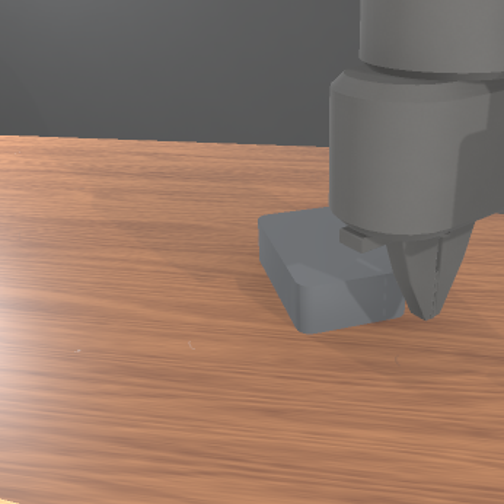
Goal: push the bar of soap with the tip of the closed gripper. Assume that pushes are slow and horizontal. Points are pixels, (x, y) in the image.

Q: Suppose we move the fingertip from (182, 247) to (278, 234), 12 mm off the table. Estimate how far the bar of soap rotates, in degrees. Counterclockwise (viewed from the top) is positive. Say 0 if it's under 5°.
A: -18
